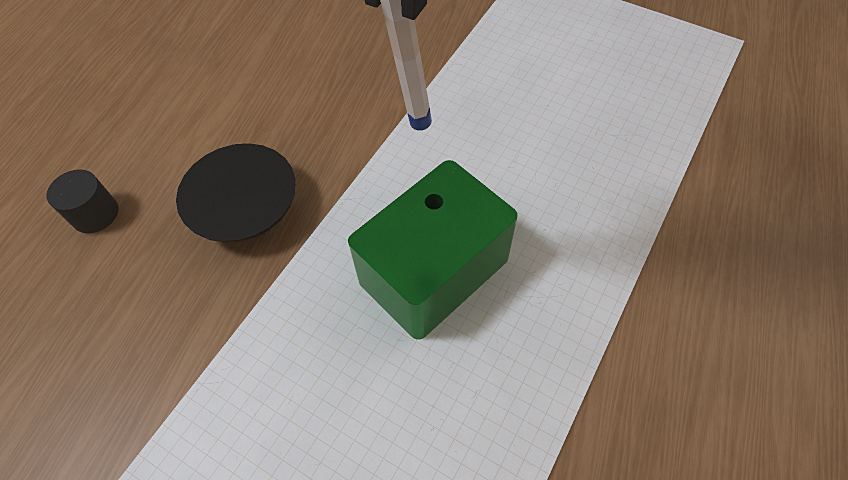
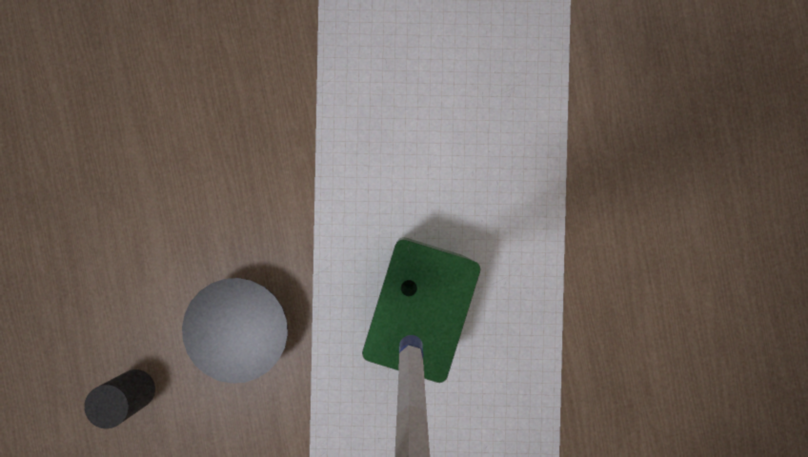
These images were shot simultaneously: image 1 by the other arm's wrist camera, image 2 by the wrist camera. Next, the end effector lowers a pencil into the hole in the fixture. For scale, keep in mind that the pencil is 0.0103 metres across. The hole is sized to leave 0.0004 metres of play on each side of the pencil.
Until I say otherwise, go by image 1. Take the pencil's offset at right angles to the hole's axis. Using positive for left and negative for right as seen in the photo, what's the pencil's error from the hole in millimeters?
+5.7 mm
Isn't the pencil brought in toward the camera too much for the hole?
Yes
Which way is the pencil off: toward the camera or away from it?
Toward the camera, 10.1 mm.
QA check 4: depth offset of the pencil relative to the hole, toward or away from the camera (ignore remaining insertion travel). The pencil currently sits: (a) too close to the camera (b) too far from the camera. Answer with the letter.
a
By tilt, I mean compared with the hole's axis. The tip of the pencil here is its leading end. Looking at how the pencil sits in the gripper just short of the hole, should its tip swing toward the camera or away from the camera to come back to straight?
Its tip should swing 8° toward the camera.
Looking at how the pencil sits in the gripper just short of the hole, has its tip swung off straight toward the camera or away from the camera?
Its tip has swung 8° away from the camera.
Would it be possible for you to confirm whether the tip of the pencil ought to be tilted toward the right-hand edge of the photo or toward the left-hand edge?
It ought to be tilted toward the left-hand edge.
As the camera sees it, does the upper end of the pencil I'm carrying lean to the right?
No
